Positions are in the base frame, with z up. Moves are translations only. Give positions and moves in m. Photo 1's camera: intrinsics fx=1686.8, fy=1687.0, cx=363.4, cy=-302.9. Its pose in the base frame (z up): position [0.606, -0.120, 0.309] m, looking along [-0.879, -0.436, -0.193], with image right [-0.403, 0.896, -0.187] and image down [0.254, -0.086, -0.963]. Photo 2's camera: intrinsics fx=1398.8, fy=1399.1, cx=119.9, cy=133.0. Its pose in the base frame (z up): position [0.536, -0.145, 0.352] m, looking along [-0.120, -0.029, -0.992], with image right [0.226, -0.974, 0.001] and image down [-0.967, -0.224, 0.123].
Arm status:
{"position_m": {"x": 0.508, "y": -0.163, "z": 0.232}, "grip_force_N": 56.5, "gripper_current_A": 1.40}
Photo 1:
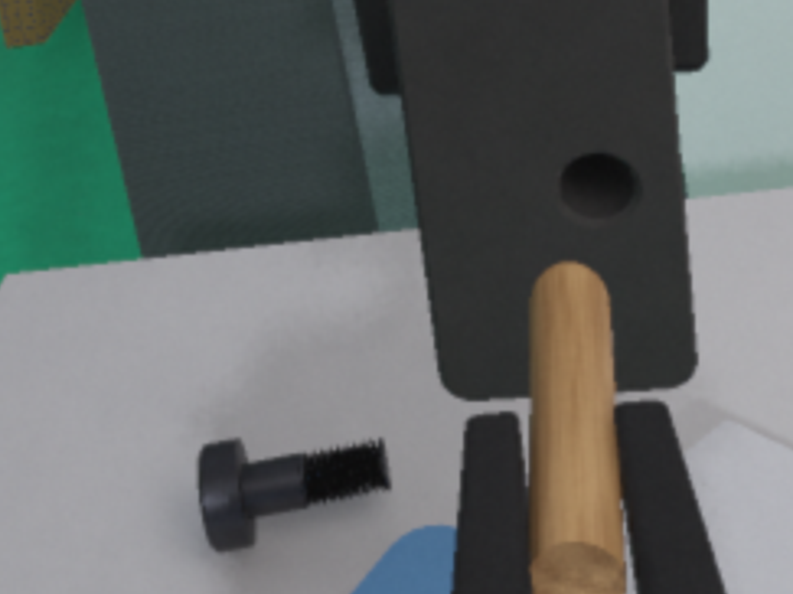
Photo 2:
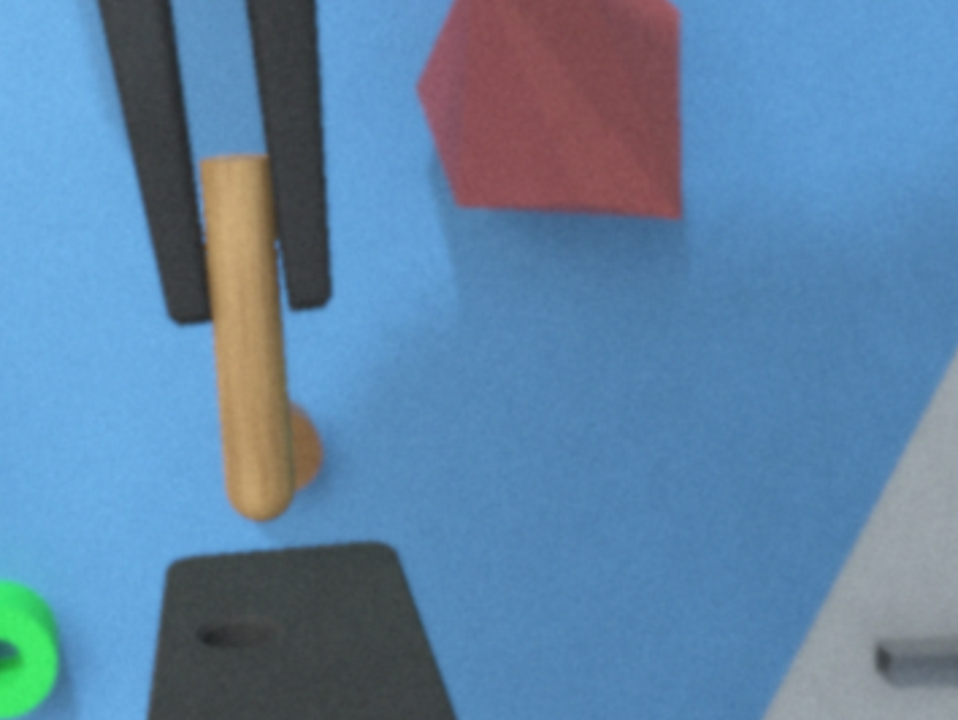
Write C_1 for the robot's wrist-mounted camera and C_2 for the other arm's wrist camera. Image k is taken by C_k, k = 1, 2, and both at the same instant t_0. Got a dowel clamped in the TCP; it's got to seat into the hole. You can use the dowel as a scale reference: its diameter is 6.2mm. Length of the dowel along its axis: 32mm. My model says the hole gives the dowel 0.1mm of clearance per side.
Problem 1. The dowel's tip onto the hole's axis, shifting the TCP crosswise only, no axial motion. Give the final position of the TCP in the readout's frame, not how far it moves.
{"x": 0.507, "y": -0.160, "z": 0.234}
